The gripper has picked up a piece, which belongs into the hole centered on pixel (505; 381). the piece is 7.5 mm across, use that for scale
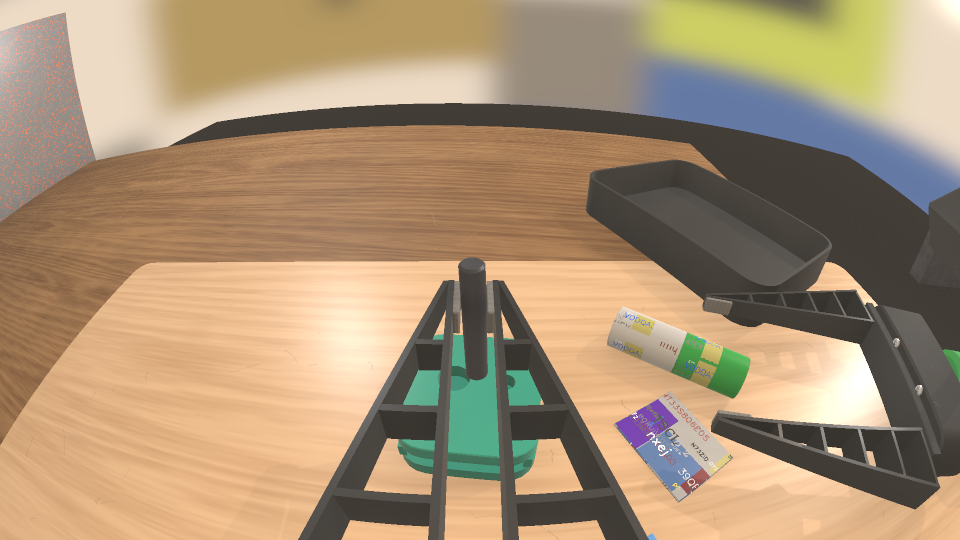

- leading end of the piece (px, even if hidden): (477, 373)
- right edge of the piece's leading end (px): (485, 373)
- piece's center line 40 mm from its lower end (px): (472, 280)
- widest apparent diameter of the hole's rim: 20 px
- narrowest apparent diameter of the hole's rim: 15 px
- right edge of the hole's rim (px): (515, 382)
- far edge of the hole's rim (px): (505, 374)
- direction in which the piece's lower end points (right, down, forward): [0.04, 0.82, 0.57]
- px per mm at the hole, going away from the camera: 1.9
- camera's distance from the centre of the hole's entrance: 16.2 cm
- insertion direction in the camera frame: [0.02, 0.83, 0.56]
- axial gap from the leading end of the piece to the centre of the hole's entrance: 17.8 mm
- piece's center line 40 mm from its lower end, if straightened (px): (475, 280)
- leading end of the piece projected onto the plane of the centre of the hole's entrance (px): (477, 403)
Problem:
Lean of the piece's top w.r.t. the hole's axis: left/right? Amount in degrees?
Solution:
left, 1°
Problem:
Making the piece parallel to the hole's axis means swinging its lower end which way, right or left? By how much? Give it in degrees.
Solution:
left, 1°
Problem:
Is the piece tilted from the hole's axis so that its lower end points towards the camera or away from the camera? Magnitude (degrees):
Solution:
0°
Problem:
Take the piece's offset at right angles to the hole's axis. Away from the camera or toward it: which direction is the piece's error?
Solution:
Toward the camera.
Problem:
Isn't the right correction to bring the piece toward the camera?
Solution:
No
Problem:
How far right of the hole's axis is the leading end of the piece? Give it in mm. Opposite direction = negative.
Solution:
-10.6
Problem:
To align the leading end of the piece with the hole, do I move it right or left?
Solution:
right
